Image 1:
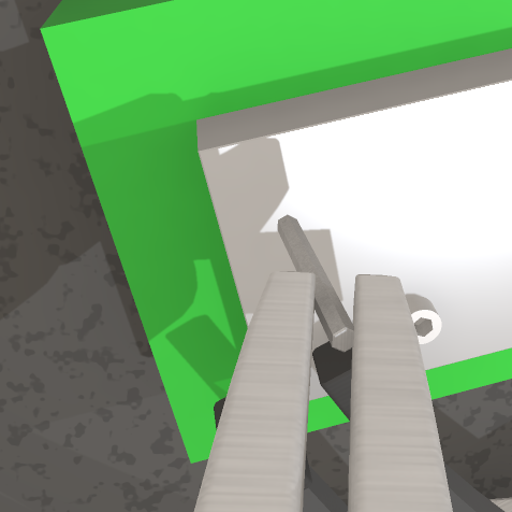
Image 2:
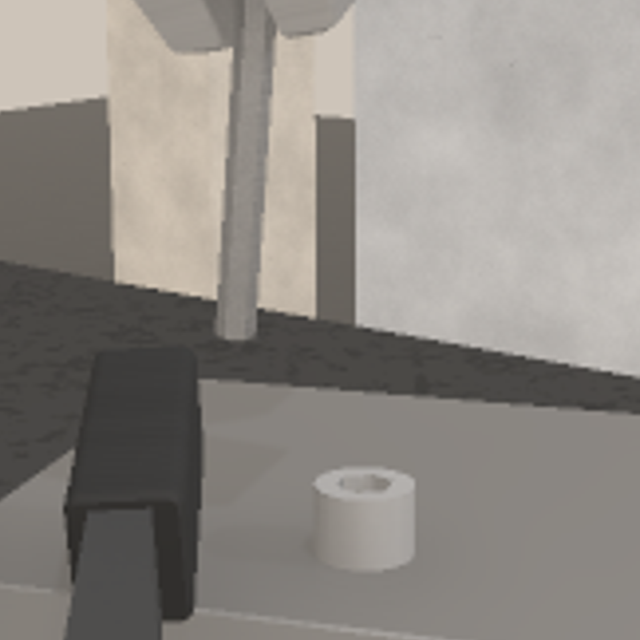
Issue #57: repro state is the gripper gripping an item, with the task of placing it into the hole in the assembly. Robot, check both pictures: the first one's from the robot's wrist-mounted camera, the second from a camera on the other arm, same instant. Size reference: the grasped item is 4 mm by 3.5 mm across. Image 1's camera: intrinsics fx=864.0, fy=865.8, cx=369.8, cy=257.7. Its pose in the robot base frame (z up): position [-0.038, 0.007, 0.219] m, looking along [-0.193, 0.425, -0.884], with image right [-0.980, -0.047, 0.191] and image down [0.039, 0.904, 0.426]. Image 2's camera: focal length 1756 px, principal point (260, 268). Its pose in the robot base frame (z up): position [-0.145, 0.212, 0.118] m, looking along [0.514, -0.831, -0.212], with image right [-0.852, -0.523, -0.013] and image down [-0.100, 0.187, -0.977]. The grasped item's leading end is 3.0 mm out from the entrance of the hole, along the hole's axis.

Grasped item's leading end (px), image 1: (286, 224)
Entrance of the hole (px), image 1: (422, 327)
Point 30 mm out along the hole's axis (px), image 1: (464, 413)
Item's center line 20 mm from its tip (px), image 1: (310, 270)
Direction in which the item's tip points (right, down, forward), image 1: [-0.27, -0.41, 0.87]
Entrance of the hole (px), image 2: (364, 483)
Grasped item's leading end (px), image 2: (235, 337)
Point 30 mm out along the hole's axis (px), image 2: (364, 111)
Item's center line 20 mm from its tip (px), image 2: (247, 139)
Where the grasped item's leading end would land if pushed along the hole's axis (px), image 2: (235, 366)
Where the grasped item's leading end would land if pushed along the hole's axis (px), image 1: (285, 217)

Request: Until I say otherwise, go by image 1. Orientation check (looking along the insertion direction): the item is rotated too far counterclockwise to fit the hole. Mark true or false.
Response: False

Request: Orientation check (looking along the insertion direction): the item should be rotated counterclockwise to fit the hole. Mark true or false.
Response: True

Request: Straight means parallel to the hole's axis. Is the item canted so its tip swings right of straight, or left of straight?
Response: Left

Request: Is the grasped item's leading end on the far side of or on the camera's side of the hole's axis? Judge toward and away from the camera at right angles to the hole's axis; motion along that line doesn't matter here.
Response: Camera's side
